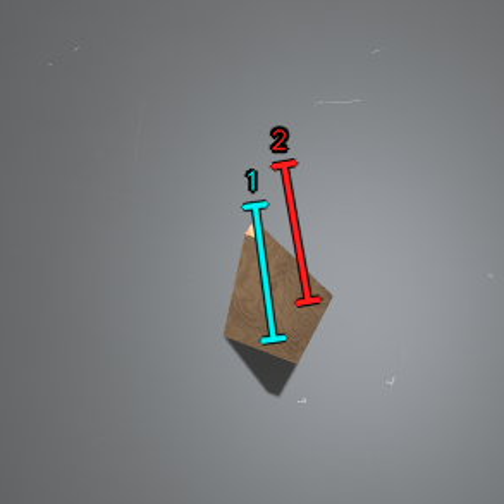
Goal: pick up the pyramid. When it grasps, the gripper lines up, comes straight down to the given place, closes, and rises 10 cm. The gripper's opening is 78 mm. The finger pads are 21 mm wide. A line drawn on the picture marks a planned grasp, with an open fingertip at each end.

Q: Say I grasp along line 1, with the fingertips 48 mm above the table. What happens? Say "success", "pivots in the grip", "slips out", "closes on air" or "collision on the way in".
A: success
